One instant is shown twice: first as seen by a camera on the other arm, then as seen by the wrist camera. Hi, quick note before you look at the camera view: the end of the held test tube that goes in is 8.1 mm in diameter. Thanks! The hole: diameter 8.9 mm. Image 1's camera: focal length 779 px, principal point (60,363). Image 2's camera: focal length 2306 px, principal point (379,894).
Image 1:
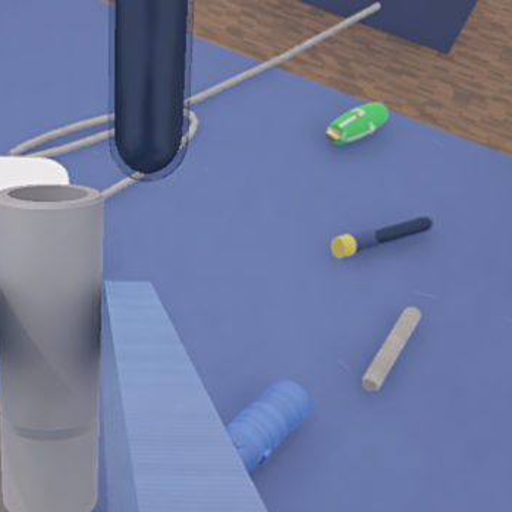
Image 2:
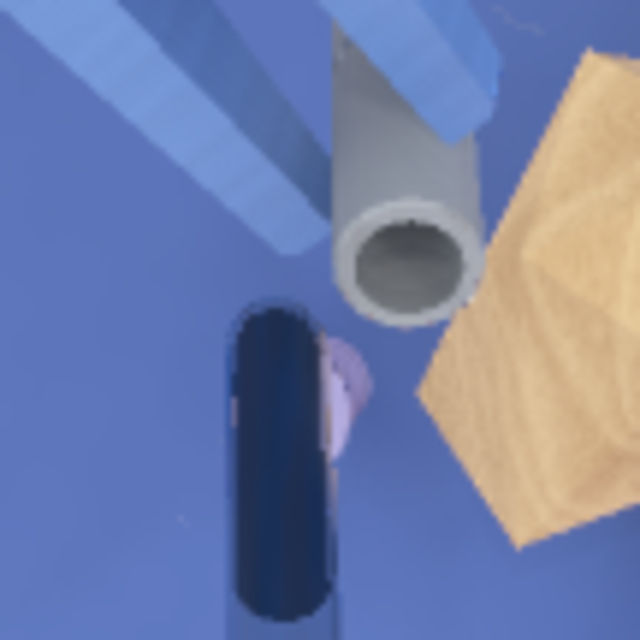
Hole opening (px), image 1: (48,193)
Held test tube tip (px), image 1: (147,180)
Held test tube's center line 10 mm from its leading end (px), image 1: (149,77)
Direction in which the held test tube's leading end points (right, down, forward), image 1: [0.02, 0.92, 0.39]
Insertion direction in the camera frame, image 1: [0.00, 0.92, 0.40]
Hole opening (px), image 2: (409,268)
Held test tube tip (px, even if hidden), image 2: (276,318)
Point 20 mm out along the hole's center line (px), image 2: (416,428)
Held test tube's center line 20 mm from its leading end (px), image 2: (280,481)
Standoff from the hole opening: 2.2 mm
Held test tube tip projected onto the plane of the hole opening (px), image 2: (276,301)
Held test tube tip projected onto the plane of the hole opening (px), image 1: (146,202)

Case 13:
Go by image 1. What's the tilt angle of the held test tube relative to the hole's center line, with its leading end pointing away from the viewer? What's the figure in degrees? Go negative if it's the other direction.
-1

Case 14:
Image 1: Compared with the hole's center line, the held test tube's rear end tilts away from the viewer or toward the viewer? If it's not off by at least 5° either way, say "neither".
neither

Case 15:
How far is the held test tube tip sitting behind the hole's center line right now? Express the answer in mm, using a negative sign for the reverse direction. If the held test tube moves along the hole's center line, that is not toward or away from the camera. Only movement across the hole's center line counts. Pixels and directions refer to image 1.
-4.0

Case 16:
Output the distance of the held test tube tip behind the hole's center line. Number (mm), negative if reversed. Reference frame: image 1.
-4.0

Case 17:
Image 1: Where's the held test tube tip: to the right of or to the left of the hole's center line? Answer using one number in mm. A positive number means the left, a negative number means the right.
-10.5

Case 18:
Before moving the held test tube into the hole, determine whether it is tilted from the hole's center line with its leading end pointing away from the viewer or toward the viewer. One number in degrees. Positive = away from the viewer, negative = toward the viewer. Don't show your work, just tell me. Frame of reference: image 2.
0

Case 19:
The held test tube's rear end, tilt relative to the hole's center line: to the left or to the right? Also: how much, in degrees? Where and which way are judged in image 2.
1° right
